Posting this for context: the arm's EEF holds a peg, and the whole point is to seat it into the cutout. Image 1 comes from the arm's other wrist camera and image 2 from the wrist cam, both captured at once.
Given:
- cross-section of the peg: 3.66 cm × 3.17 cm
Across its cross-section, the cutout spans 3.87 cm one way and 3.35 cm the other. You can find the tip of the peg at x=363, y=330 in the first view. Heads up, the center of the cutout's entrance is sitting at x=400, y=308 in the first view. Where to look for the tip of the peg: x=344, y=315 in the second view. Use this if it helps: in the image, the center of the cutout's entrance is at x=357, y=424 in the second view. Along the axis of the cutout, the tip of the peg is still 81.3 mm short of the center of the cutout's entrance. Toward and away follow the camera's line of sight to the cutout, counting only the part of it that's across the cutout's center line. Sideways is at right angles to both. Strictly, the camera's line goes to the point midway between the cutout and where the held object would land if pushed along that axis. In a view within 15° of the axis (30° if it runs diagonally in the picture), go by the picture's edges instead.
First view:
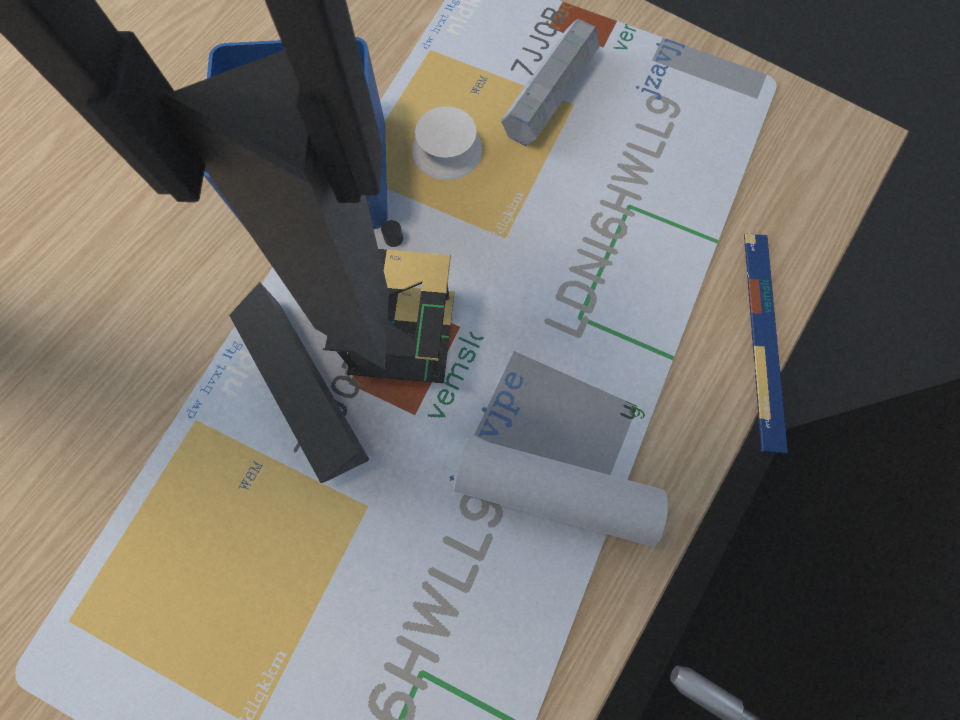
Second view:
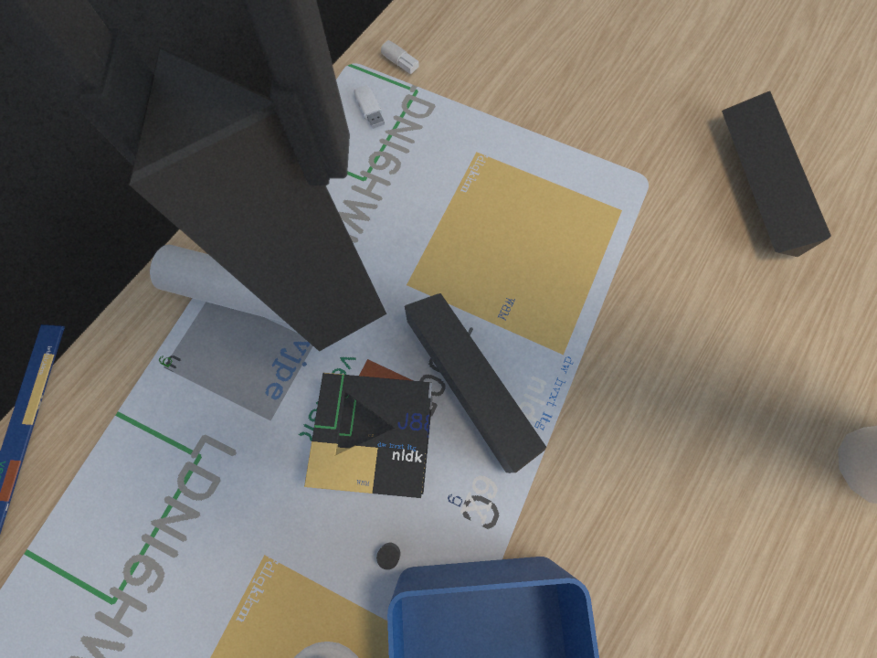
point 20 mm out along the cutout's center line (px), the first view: x=395, y=295
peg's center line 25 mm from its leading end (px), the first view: x=354, y=310
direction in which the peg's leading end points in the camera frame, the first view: [-0.07, 0.28, 0.96]
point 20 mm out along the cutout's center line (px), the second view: x=352, y=420
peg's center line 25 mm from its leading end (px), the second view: x=330, y=297
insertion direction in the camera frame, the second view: [-0.01, 0.29, 0.96]
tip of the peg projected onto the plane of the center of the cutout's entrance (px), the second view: x=366, y=355
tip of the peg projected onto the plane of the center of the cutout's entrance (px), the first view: x=391, y=377
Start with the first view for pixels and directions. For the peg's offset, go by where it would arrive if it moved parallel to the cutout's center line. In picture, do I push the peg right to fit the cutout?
Yes
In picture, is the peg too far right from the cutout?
No
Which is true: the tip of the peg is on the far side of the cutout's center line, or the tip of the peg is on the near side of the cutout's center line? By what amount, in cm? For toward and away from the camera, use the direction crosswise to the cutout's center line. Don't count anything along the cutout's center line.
near side, 3.84 cm
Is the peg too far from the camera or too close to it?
Too close to the camera, by 38.4 mm.
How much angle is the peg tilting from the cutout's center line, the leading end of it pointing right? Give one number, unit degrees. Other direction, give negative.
-2.9
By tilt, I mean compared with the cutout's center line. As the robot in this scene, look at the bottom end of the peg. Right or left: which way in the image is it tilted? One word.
left
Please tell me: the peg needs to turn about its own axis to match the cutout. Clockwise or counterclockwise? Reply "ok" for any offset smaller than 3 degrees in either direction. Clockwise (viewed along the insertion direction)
clockwise
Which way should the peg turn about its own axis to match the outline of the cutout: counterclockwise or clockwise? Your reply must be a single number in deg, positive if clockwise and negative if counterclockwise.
5.2
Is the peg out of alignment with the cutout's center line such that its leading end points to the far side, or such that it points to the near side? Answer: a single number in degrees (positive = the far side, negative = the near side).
2.0
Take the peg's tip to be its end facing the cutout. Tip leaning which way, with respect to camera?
Away from the camera.
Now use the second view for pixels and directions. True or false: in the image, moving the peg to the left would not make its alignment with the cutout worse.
True
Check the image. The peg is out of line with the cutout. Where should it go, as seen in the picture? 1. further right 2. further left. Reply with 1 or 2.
2
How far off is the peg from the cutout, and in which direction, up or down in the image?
44.2 mm up
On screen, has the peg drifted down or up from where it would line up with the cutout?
Up
